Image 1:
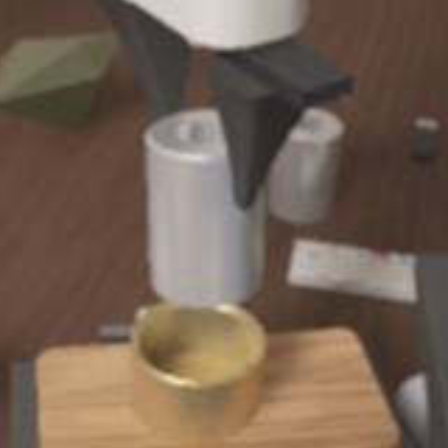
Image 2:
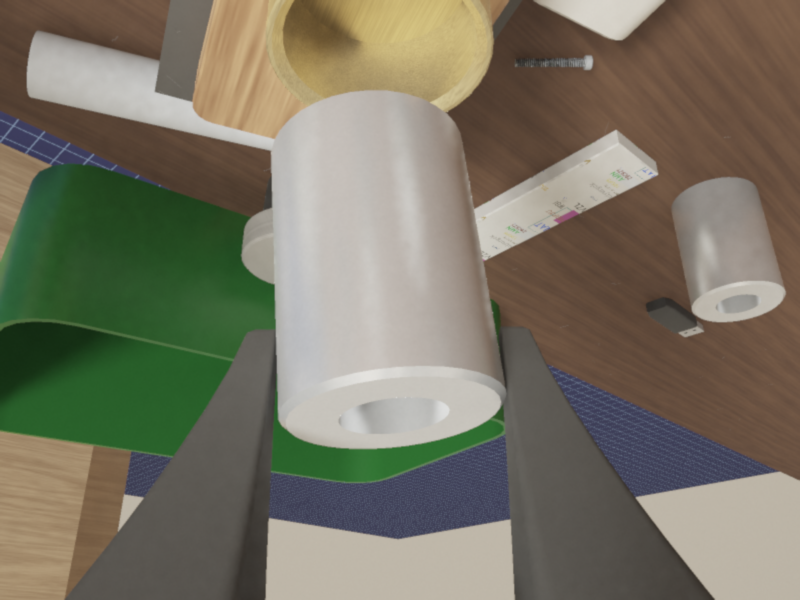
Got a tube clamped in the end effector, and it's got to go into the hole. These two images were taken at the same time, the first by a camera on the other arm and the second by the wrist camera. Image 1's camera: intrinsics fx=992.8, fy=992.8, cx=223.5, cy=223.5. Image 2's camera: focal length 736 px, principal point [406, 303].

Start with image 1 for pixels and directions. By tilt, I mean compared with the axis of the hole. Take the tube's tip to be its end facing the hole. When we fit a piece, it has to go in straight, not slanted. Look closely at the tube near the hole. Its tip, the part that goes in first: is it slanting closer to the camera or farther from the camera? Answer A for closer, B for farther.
A
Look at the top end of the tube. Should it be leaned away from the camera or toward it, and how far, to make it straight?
Toward the camera, 5 degrees
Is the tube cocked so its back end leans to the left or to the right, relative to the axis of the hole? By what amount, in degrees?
left, 3°
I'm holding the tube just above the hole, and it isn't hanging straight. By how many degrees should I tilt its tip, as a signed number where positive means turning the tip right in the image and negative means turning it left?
-3°
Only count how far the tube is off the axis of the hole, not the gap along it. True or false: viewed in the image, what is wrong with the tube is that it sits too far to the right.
True
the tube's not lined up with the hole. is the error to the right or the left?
to the right
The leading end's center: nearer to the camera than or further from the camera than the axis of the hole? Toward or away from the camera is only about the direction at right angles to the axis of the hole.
nearer
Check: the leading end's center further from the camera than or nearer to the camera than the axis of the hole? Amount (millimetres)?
nearer, 1 mm
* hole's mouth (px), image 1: [198, 337]
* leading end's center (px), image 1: [206, 277]
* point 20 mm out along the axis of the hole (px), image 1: [200, 290]
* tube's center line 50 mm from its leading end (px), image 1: [206, 135]
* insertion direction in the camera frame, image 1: [-0.06, 0.83, 0.55]
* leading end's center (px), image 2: [367, 158]
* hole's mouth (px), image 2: [379, 53]
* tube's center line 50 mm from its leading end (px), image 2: [393, 410]
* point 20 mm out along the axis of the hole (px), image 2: [379, 129]
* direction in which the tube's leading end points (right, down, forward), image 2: [-0.10, -0.89, 0.45]
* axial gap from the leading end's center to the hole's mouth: 26 mm
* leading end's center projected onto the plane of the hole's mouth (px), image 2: [369, 55]
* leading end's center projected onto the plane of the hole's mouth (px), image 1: [203, 340]
